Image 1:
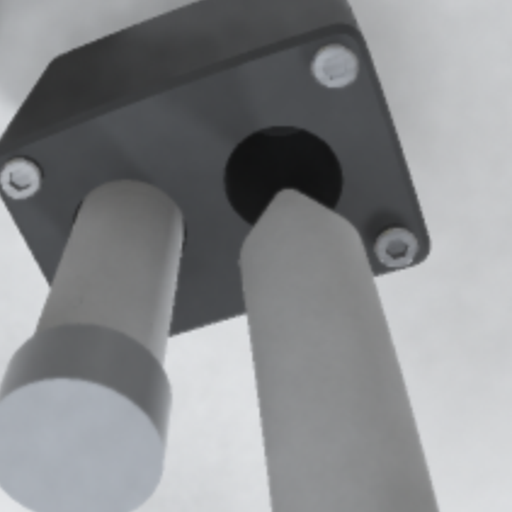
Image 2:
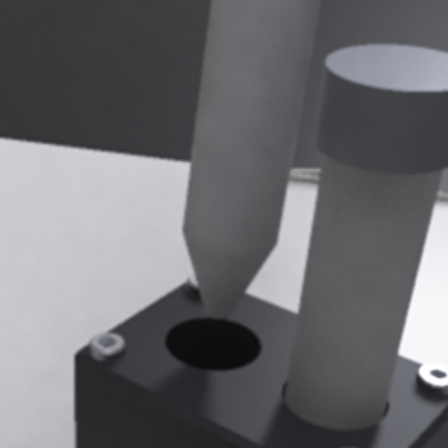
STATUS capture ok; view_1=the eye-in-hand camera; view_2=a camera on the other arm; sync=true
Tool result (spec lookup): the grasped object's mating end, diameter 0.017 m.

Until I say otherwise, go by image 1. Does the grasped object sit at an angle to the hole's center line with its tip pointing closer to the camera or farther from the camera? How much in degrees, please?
closer, 8 deg
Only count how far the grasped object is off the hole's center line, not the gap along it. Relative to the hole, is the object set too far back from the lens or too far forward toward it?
Too far back from the lens, 0.9 mm.
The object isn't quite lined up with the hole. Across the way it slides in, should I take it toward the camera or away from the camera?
toward
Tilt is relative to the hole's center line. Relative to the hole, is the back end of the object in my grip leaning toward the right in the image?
Yes
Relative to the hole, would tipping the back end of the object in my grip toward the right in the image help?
No
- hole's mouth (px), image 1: (283, 181)
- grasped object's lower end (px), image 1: (288, 201)
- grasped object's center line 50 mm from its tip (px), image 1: (341, 442)
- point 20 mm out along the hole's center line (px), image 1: (286, 237)
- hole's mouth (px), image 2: (213, 343)
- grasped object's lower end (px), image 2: (217, 314)
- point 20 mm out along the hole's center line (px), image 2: (222, 248)
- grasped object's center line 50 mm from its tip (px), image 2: (261, 29)
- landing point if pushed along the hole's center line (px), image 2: (215, 340)
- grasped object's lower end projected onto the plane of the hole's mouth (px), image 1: (287, 186)
